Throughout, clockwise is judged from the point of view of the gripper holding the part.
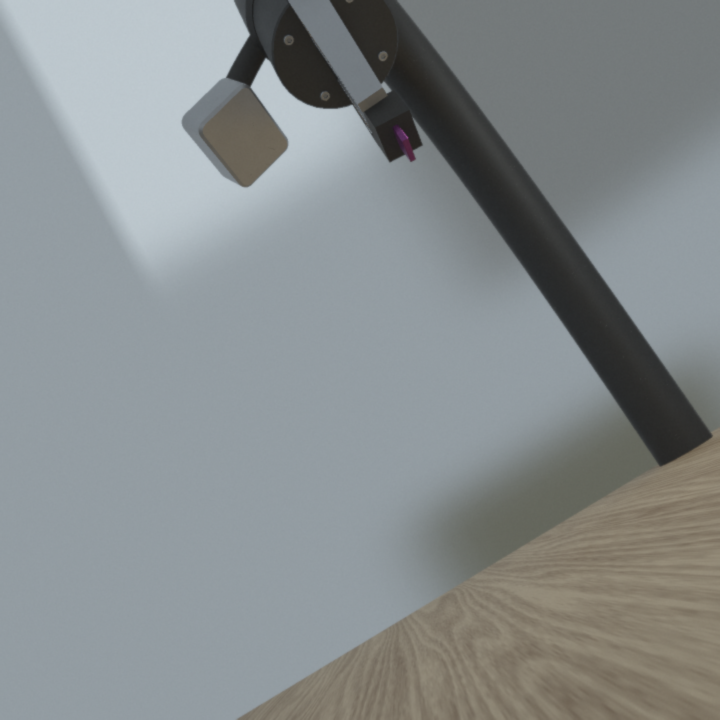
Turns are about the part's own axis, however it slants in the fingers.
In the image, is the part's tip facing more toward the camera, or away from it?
toward
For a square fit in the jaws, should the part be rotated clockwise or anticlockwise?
clockwise
